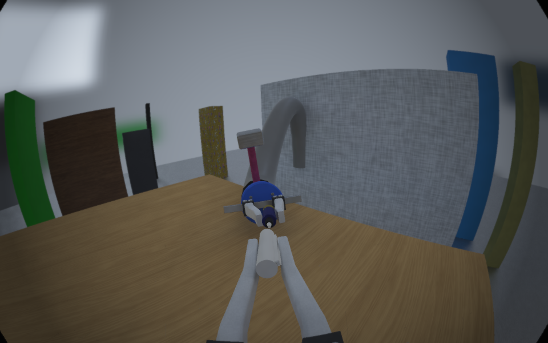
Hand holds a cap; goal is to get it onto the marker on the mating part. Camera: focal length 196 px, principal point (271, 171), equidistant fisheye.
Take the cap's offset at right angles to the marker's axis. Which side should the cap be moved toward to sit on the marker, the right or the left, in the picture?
right

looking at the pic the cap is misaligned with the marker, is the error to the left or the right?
to the left
